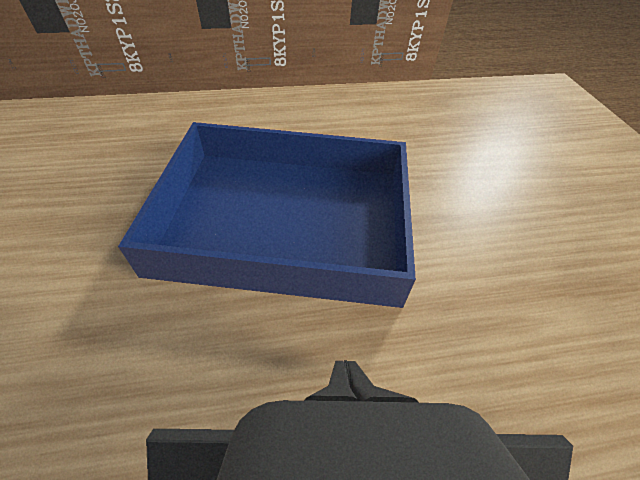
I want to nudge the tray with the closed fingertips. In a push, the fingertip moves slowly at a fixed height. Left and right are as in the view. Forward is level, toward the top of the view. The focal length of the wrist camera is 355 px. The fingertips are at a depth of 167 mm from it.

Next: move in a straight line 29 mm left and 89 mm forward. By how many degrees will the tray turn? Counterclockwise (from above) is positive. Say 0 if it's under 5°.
0
